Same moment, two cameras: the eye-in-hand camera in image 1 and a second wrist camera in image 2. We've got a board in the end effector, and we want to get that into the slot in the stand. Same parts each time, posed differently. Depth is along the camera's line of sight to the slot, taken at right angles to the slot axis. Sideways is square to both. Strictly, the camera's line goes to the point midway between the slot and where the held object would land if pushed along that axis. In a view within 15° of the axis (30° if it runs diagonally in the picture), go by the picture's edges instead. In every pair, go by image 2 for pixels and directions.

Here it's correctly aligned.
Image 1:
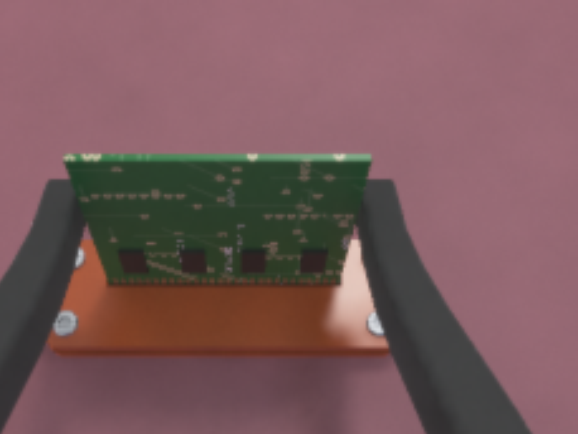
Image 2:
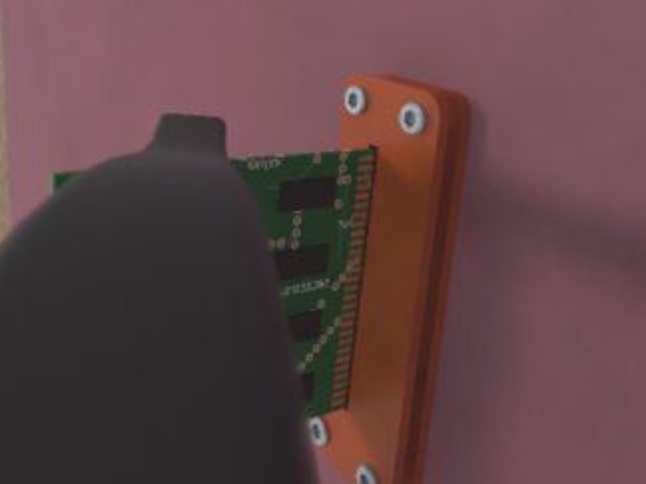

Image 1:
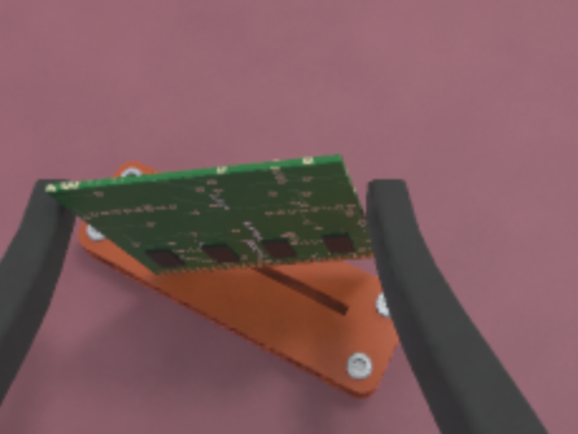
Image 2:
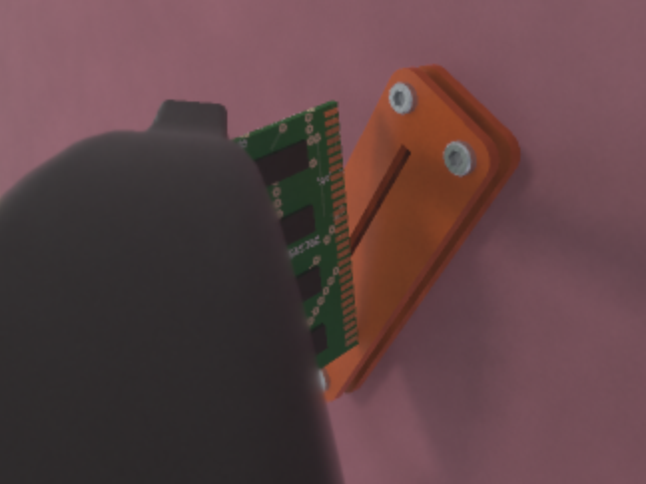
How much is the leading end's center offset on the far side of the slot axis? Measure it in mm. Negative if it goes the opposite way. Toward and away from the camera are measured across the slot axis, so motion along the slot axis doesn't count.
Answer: -6

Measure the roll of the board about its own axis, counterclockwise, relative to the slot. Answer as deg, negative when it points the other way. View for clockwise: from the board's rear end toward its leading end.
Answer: 29

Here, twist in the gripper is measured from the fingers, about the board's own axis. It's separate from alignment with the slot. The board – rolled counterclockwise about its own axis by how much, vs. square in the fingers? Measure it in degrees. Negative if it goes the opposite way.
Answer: 1
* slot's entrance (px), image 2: [353, 242]
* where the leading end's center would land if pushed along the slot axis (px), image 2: [364, 222]

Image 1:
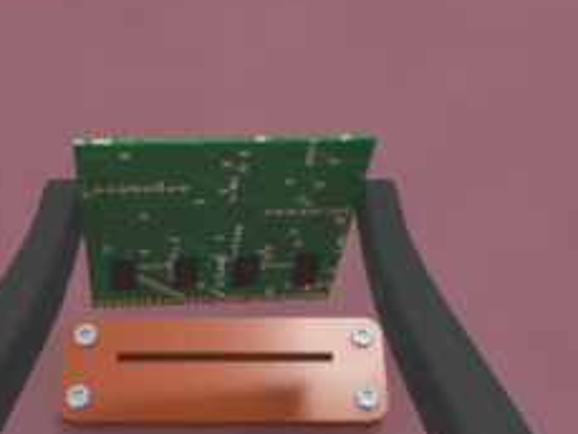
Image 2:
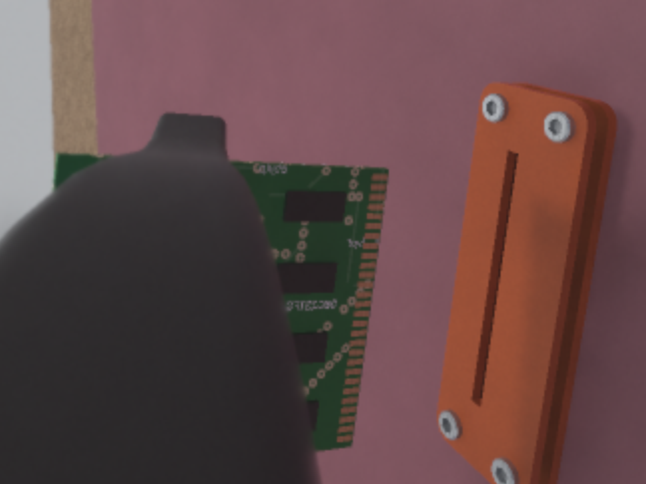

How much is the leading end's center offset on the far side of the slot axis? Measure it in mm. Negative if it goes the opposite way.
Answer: 4

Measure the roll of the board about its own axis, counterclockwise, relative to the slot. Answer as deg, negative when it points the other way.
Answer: 4

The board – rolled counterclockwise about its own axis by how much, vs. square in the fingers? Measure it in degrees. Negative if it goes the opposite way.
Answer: 5
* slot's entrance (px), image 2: [493, 281]
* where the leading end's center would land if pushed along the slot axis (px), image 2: [483, 288]
